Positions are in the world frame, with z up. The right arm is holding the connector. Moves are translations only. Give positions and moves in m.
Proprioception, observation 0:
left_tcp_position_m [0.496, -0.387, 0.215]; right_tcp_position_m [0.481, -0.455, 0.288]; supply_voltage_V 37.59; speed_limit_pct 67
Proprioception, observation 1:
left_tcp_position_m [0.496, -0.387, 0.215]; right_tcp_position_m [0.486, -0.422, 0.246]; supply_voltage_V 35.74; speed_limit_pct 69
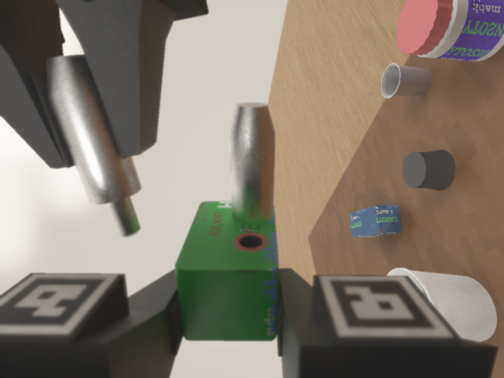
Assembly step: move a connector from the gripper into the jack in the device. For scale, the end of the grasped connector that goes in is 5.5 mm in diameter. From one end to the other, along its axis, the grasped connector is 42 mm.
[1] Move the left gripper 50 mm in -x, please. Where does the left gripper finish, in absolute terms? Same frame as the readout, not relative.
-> [0.446, -0.387, 0.215]
